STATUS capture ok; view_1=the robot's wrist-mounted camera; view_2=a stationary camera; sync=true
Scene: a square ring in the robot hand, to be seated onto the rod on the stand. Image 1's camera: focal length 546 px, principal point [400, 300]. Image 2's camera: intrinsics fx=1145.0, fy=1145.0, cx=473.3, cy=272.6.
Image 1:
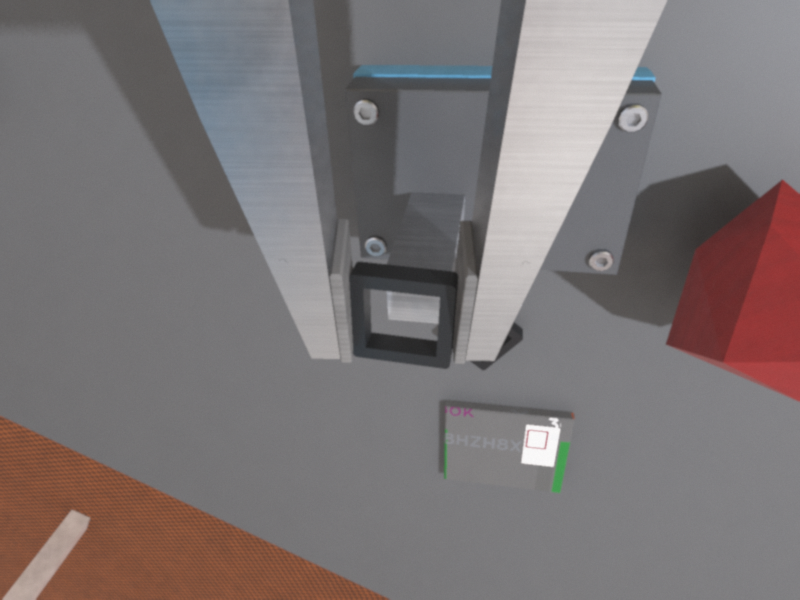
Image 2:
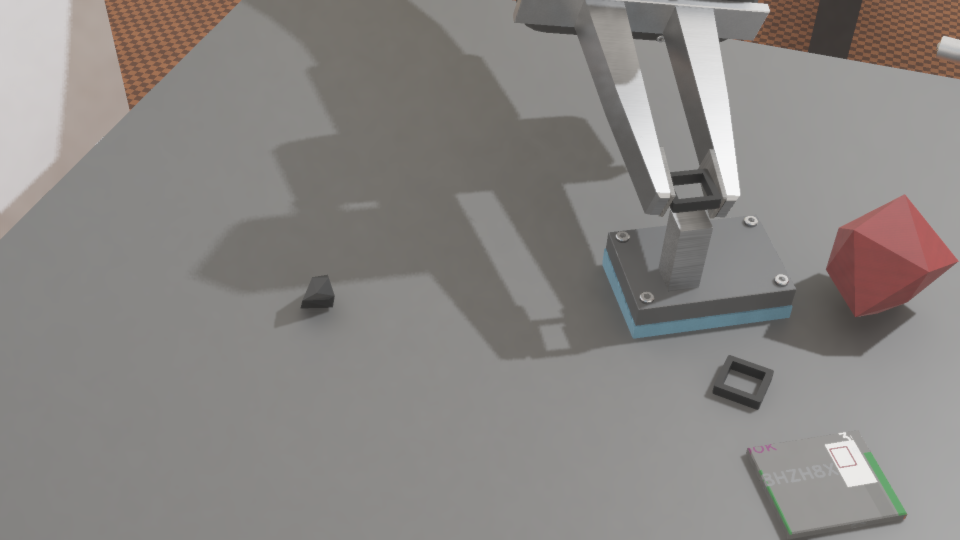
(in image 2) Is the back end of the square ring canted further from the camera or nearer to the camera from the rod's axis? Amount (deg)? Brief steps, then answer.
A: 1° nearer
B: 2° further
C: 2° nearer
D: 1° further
If it were straight, the square ring would be seen about 49° from end-on
It's seen about 51° from end-on
Its back end leans 51 - 49 = 2° further from the camera, so its leading end points nearer to the camera
Answer: B
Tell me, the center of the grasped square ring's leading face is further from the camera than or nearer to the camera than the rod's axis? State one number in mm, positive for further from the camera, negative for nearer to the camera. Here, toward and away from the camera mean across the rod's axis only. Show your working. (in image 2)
Image 2: leading end at [689, 195], rod at [691, 218]
Image 1: leading end at [405, 308], rod at [418, 297]
Let g be the gap along the axis, d the offset away from image 2's camera, and s the offset to the right in image 2
s ≈ -3.0 mm
In image 2 it looks 9.5 mm out along the axis: 0.74 g + 0.67 d = 9.5
In image 1 it looks 3.0 mm out along the axis: 0.62 g - 0.76 d + 0.2 s = 3.0
Solving: g = 9.9 mm, d = 3.3 mm
Answer: 3.3
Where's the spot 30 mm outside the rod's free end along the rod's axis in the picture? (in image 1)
[395, 390]
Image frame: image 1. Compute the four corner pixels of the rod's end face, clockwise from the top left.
[385, 268], [451, 272], [450, 324], [388, 319]
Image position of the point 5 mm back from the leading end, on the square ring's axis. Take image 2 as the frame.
[690, 186]
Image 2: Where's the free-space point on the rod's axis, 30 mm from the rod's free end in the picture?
[702, 167]
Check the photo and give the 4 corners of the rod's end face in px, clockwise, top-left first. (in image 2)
[670, 208], [702, 204], [713, 227], [680, 231]
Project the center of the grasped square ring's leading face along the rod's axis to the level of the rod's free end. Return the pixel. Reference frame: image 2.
[685, 211]
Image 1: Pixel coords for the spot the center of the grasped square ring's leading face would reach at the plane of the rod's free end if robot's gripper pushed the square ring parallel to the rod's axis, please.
[412, 282]
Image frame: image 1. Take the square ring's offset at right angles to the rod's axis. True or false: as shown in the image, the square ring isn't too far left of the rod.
False
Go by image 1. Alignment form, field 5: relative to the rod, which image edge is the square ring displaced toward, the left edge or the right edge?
Left edge
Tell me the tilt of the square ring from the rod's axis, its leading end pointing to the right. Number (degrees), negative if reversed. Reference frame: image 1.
2
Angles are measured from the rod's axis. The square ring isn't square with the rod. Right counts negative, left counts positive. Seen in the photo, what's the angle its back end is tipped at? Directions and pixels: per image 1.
2°
